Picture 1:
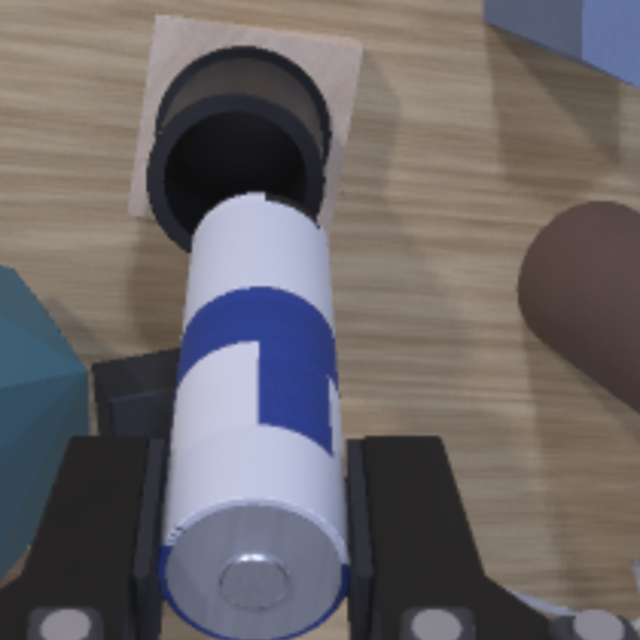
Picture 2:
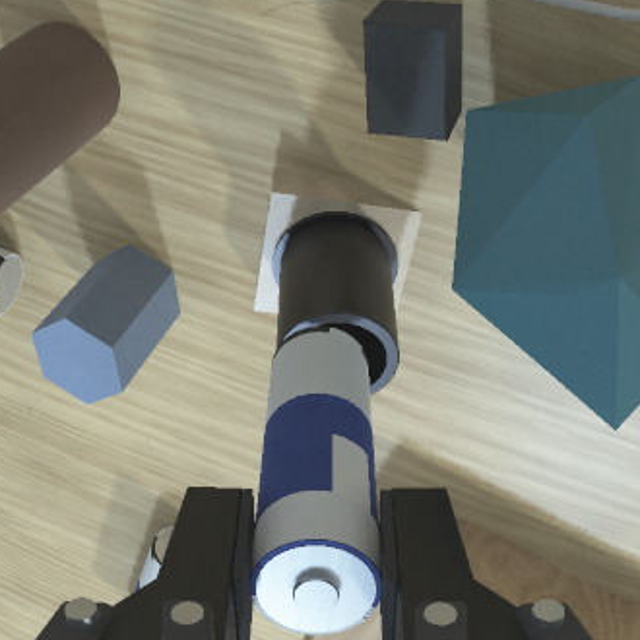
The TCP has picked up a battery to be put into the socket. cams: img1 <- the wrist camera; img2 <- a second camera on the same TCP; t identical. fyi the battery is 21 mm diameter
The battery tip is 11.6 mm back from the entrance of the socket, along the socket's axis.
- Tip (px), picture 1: (260, 252)
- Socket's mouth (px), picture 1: (235, 181)
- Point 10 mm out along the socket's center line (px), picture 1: (233, 197)
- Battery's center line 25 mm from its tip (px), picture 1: (258, 343)
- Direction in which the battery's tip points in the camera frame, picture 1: [0.00, -0.45, 0.89]
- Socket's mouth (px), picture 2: (337, 360)
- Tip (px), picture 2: (319, 368)
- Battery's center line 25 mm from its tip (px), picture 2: (318, 432)
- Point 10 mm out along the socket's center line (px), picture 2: (338, 390)
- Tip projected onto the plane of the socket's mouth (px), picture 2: (319, 333)
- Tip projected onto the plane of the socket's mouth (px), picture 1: (261, 231)
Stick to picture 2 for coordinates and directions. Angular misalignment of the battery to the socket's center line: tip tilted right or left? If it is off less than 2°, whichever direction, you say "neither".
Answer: neither
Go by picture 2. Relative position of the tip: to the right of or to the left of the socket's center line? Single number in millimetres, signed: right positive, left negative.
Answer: -4.1
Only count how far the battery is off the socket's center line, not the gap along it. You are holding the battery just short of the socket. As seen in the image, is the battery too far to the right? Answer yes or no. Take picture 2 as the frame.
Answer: No
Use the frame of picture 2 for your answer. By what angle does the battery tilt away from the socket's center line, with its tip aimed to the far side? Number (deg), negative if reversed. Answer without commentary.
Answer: 13
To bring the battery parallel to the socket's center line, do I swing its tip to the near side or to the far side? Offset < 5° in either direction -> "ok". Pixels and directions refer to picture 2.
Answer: Near side
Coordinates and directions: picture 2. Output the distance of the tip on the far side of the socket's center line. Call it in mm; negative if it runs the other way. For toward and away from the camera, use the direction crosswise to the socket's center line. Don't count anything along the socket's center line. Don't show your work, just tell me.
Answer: -8.3
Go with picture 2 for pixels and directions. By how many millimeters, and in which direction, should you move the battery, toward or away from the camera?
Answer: 8.3 mm away from the camera
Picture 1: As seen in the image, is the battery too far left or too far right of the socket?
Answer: Too far right
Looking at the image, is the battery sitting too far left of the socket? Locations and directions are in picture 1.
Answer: No
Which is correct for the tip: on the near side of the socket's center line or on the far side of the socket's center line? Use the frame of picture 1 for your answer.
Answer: Far side
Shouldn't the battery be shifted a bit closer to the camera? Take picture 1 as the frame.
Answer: Yes
